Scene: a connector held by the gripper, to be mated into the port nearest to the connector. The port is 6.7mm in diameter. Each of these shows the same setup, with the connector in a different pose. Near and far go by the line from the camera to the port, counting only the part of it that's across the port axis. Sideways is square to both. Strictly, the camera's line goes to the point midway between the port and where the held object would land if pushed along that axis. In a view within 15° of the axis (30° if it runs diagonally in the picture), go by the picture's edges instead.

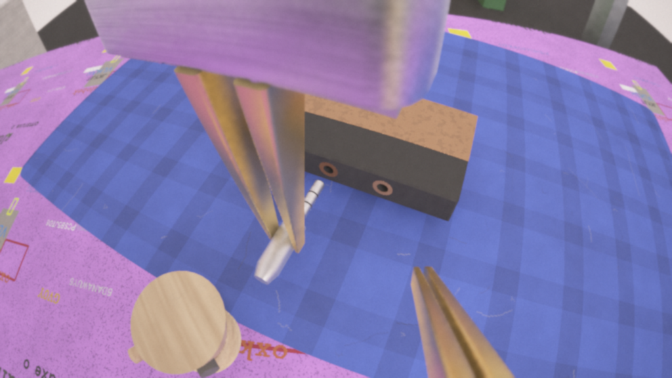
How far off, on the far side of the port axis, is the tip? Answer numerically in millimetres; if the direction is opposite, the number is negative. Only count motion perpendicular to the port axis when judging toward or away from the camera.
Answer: 0.0
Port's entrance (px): (328, 169)
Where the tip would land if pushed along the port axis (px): (328, 169)
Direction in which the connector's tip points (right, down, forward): [0.42, -0.73, 0.53]
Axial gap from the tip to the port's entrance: 10.8 mm

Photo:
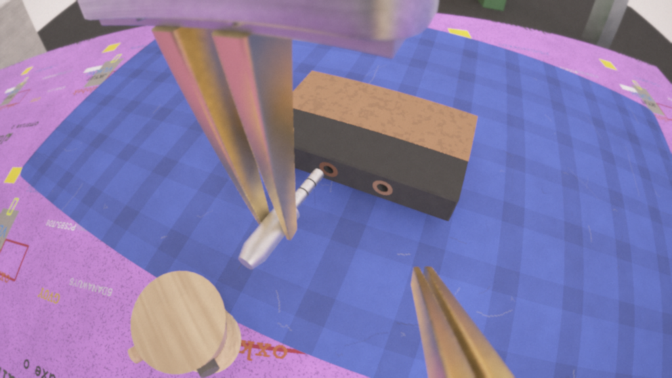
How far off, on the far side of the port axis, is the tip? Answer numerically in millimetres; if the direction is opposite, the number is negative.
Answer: -10.2
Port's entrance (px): (328, 169)
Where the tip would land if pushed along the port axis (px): (328, 157)
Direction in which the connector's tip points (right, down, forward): [0.48, -0.65, 0.59]
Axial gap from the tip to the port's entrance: 11.6 mm

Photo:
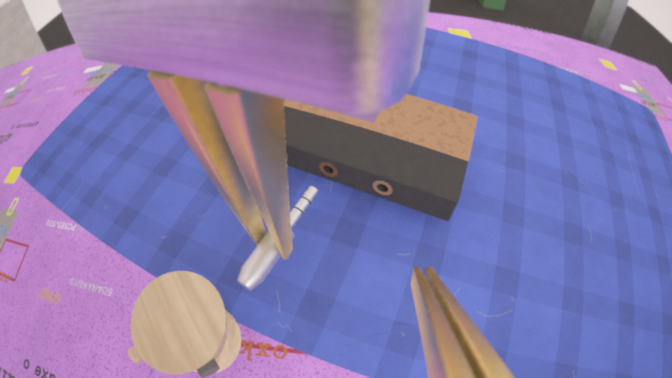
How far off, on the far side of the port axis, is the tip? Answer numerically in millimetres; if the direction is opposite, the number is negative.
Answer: -2.9
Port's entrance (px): (328, 169)
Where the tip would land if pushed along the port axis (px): (328, 166)
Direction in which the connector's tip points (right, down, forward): [0.49, -0.70, 0.51]
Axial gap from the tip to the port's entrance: 18.1 mm

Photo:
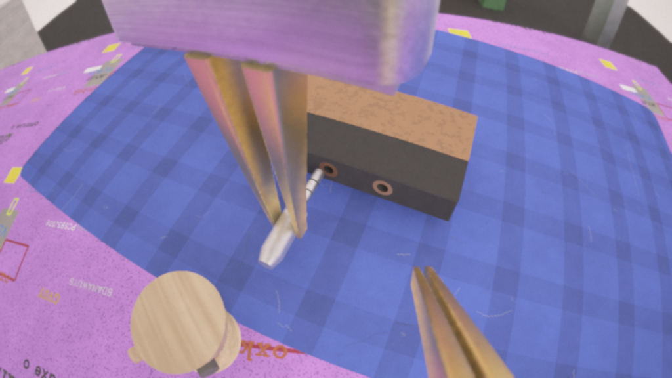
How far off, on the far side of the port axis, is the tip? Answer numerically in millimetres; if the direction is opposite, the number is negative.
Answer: 1.7
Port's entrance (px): (328, 169)
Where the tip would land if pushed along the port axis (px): (322, 167)
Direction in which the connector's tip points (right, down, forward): [0.39, -0.74, 0.55]
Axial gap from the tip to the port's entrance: 3.0 mm

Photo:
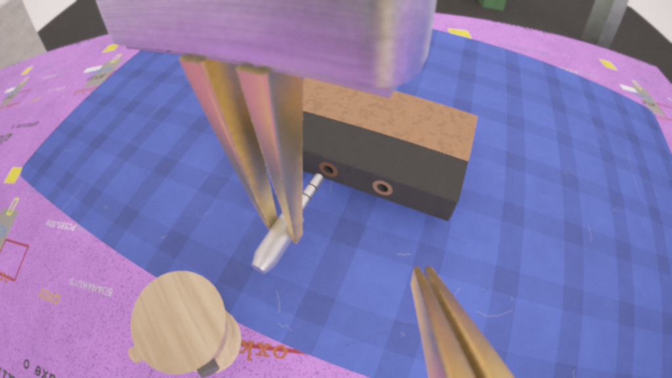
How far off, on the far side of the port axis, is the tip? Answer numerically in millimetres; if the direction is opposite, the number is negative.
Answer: 1.1
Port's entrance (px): (328, 169)
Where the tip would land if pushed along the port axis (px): (324, 168)
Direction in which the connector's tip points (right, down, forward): [0.45, -0.72, 0.53]
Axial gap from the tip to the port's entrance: 6.5 mm
